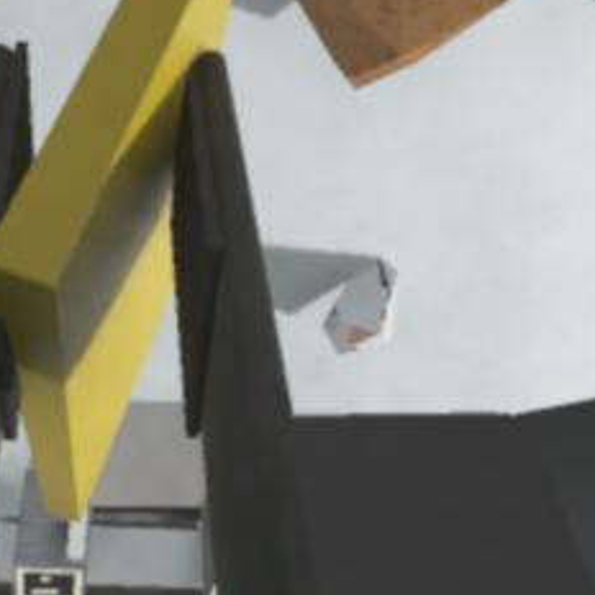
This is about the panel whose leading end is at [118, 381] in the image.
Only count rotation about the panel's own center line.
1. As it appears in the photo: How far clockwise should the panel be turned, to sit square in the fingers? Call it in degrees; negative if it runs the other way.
-21
